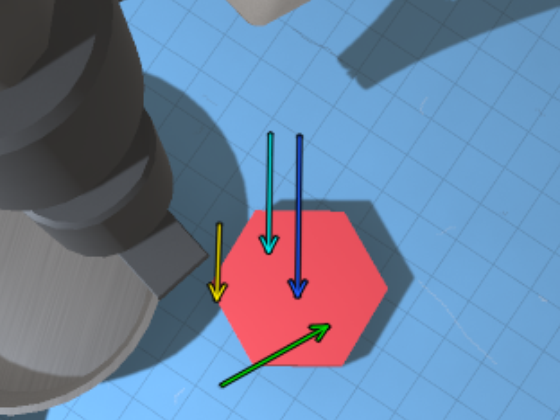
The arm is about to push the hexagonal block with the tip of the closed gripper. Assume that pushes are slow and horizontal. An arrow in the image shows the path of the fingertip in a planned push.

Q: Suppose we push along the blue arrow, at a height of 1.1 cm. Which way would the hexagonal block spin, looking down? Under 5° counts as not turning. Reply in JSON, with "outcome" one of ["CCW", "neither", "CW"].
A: {"outcome": "neither"}
